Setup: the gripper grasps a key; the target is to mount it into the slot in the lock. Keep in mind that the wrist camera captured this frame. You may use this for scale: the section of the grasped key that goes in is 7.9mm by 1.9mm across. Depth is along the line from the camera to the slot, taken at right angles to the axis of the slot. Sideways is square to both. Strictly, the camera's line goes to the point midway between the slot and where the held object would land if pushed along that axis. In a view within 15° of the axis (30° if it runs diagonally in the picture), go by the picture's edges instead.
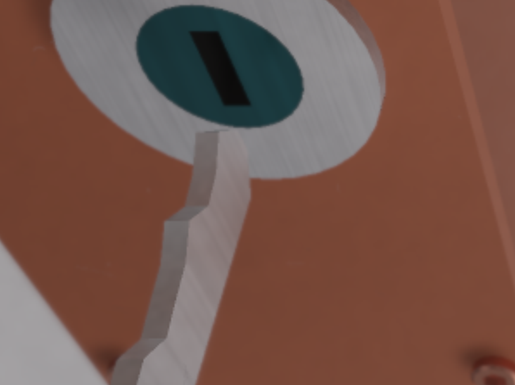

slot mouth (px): (221, 69)
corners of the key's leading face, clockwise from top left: (215, 130), (237, 129), (247, 150), (225, 150)
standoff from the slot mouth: 6.4 mm
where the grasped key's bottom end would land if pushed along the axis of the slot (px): (251, 90)
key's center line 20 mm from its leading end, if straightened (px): (159, 323)
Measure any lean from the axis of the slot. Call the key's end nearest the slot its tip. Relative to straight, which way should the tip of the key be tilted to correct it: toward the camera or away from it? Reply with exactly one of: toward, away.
toward
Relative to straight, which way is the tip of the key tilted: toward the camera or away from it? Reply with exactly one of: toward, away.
away
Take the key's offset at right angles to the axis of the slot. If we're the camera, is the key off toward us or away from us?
away from us
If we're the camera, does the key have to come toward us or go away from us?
toward us
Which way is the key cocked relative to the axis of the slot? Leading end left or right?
left
